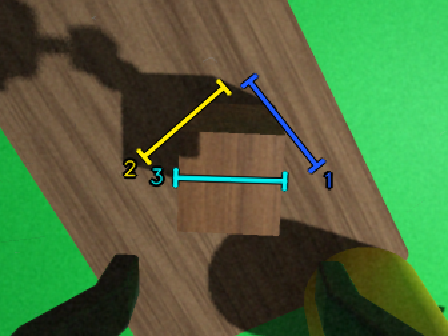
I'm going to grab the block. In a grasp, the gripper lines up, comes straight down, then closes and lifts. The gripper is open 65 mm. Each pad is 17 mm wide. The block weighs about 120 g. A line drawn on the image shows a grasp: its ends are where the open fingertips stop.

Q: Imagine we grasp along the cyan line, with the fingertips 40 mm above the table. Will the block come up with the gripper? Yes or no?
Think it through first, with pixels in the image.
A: Open fingertips: [175, 177] and [284, 181]
Way in: clear.
The fingers overlap it by 21 mm from their tips.
Width at the pads: 56 mm
Once gripped, the pads press on it head-on.
Weight: about 120 g
Center of mass: [230, 162], 6 mm horizontally from the middle of where it's gripped
The pads can hold that.
Answer: Yes
